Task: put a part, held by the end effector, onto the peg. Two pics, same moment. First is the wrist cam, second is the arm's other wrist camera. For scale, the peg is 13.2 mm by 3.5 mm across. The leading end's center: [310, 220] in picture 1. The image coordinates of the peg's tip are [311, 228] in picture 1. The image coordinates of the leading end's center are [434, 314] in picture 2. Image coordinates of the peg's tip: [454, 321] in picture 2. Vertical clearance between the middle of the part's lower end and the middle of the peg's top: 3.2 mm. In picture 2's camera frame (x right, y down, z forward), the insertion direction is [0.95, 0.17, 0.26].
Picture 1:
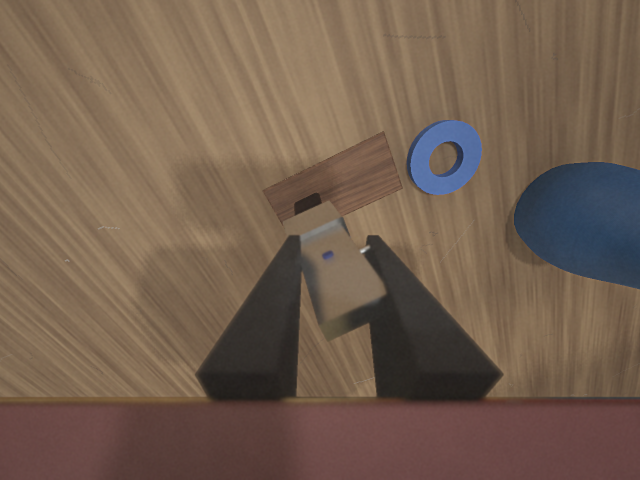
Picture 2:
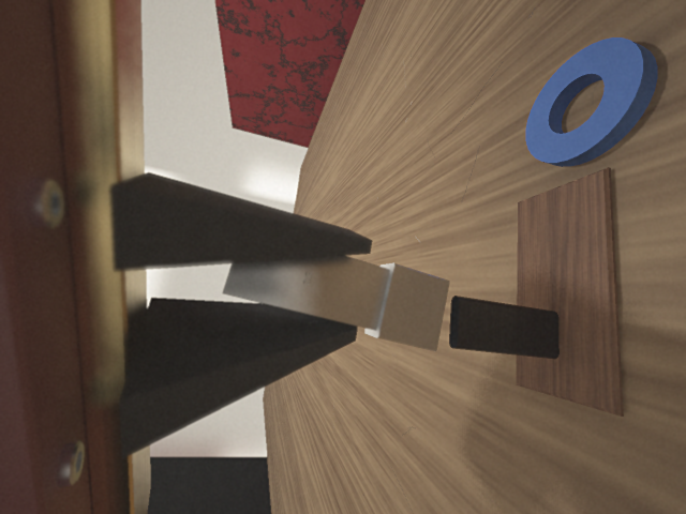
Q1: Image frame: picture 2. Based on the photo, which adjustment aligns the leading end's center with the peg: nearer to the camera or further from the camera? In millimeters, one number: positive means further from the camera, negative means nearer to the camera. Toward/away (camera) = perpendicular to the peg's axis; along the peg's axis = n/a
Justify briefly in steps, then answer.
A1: Picture 2: leading end at [434, 314], peg at [454, 321]
Picture 1: leading end at [310, 220], peg at [311, 228]
Let g be the gap along the axis, d the offset away from picture 2's camera, and s the offset downward in picture 2
s ≈ -1.2 mm
In picture 2 it looks 5.0 mm out along the axis: 0.81 g + 0.59 d + 0.01 s = 5.0
In picture 1 it looks -2.7 mm out along the axis: 0.41 g - 0.88 d + 0.23 s = -2.7
Solving: g = 3.1 mm, d = 4.2 mm
Answer: -4.2

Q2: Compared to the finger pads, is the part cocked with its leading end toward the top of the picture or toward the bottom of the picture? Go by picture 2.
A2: down

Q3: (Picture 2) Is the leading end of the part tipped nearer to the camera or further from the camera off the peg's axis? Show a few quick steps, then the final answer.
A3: If it were straight, the part would be seen about 57° from end-on
It's seen about 56° from end-on
Its tail end leans 57 - 56 = 1° nearer to the camera, so its leading end points further from the camera
Answer: further

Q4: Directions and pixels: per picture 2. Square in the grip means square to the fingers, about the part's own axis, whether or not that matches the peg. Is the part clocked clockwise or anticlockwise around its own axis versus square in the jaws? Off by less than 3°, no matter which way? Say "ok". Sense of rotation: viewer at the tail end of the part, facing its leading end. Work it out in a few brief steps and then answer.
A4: Across its leading end, its midline runs from [427, 349] to [440, 280]
Square in the fingers, that would run from [420, 344] to [448, 282]
So it's rolled about 22° anticlockwise
Answer: anticlockwise
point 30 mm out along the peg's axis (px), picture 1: [318, 271]
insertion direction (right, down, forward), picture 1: [-0.09, -0.44, 0.89]
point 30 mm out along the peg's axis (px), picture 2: [340, 306]
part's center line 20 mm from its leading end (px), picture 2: [365, 295]
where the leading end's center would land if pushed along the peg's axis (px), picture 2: [444, 315]
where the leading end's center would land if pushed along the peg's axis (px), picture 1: [309, 217]

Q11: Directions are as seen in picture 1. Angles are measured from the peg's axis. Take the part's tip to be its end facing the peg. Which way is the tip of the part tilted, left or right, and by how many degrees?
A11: Left, 7 degrees

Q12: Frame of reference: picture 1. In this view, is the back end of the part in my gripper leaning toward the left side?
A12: No
